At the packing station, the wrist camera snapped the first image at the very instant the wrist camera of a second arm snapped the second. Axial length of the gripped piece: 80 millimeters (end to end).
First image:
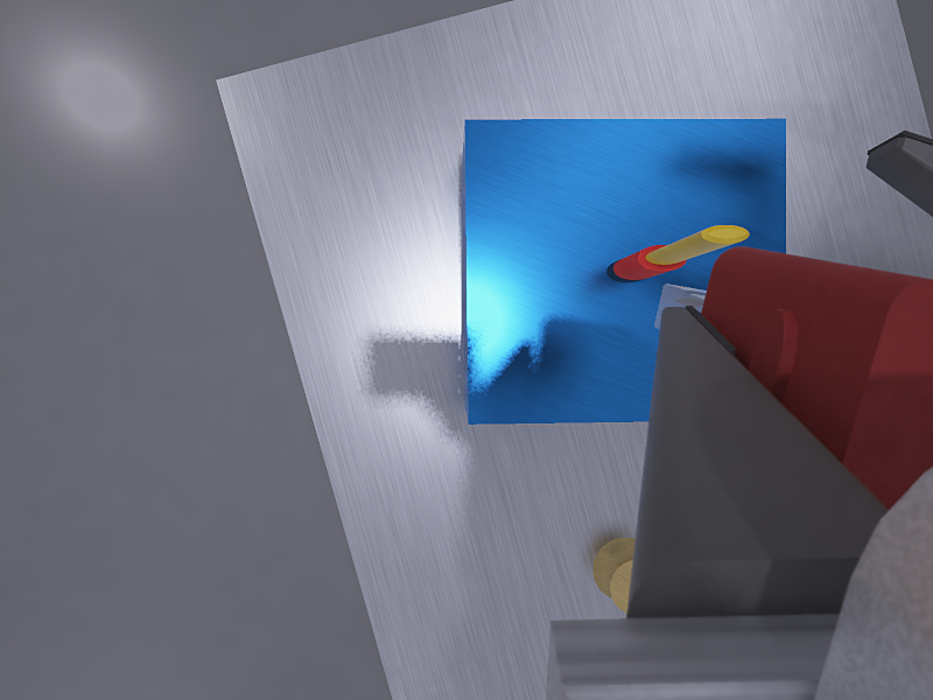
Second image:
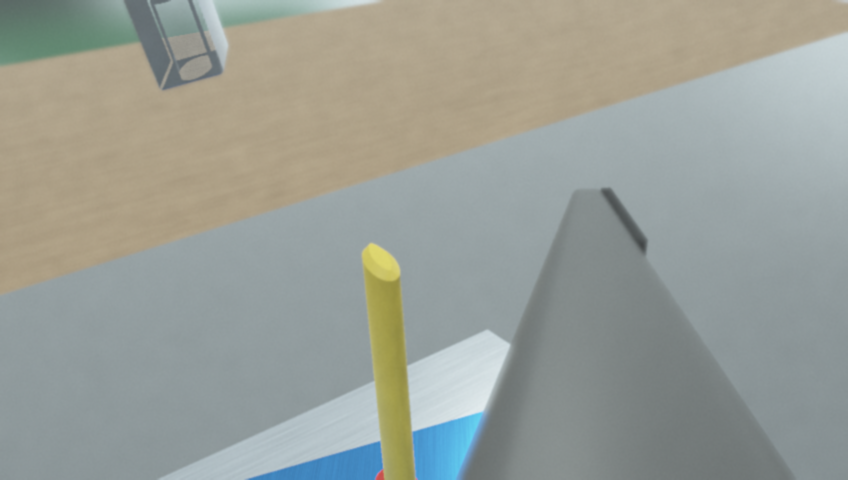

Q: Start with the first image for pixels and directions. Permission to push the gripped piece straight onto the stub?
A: Not yet. Tilt the gripped piece's rear end 9.9° toward the top of the picture and 2.6° further from the camera, pivoting on its leading end. Twist it 10.2° anticlockwise, as seen from its rear end. Shift the gripped piece 16.4 mm toward the top of the picture and 24.3 mm further from the camera. Then push it straight on.
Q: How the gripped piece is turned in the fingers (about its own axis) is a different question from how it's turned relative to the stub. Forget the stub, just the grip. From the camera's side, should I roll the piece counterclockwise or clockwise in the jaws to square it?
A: counterclockwise
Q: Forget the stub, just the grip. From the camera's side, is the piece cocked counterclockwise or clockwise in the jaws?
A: clockwise
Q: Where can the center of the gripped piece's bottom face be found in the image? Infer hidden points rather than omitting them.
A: (697, 312)
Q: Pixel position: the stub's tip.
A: (727, 233)
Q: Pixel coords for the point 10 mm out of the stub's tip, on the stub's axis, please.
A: (744, 227)
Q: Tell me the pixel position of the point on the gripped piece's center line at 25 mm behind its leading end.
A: (750, 331)
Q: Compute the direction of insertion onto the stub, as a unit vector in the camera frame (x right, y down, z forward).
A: [-0.03, -0.02, 1.00]
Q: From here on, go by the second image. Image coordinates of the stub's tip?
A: (379, 256)
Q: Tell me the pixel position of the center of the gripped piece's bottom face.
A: (196, 67)
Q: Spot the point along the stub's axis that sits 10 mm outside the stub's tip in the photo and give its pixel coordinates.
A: (374, 199)
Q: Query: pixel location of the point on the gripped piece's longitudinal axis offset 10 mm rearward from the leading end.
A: (172, 4)
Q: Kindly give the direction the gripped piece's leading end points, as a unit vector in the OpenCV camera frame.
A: [0.22, 0.85, 0.49]
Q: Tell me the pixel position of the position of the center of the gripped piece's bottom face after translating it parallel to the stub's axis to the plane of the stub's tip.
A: (227, 235)
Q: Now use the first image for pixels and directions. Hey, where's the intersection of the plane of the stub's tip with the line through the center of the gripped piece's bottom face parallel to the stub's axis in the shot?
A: (654, 316)
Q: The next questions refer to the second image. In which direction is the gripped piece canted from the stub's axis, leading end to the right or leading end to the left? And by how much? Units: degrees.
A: 10.1° right
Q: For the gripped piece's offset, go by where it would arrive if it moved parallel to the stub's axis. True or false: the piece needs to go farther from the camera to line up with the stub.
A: False
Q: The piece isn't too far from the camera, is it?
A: Yes, it is.
